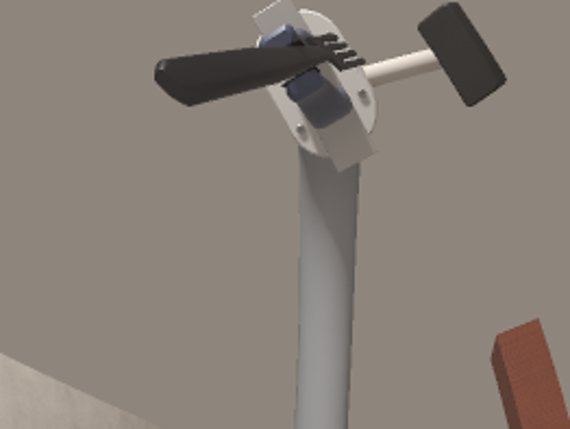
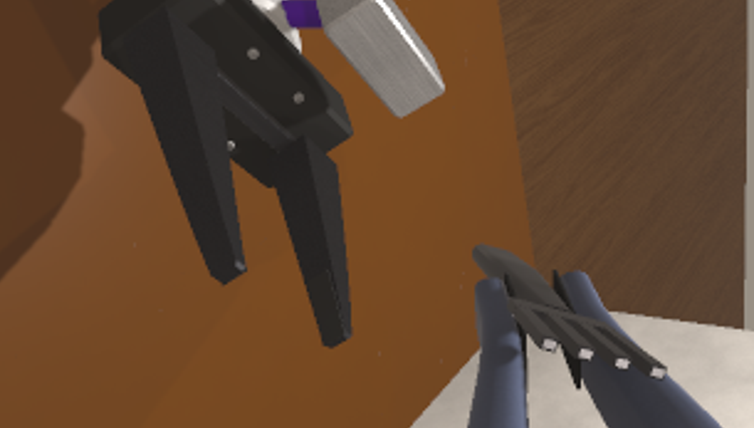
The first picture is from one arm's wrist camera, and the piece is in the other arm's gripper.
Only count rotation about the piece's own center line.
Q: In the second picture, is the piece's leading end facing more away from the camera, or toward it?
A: away
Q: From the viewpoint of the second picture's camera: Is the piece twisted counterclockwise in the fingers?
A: no
